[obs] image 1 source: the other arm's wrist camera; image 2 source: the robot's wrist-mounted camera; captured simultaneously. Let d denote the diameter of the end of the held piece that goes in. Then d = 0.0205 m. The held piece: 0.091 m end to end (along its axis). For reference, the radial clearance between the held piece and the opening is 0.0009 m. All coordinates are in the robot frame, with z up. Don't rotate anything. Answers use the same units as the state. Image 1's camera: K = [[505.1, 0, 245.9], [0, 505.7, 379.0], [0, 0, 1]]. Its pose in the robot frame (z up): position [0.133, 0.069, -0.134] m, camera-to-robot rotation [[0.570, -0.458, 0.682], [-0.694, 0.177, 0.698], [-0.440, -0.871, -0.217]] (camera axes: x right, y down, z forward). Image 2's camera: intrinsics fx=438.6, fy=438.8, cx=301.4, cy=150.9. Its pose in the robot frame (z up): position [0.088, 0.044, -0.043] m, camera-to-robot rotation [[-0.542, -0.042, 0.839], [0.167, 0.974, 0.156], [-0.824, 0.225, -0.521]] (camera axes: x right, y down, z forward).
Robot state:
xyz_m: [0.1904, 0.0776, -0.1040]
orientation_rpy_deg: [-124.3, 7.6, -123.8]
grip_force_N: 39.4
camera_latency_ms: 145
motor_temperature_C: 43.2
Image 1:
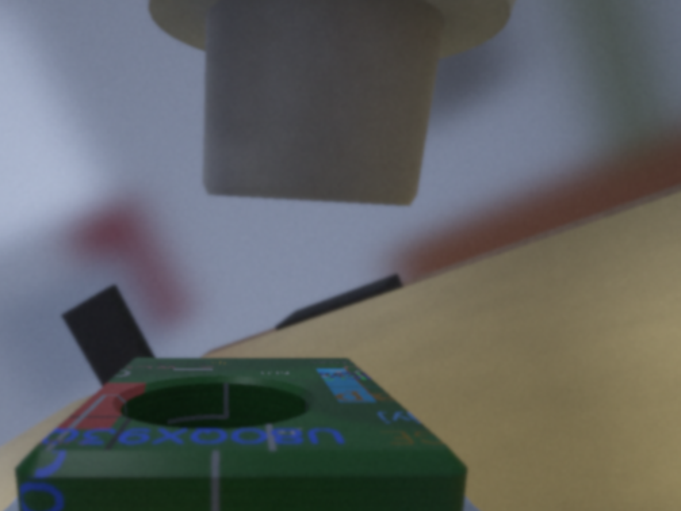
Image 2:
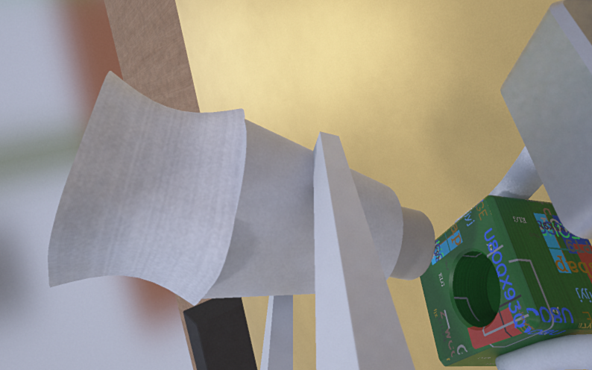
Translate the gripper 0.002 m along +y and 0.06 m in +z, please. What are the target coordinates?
[0.1904, 0.0796, -0.0440]
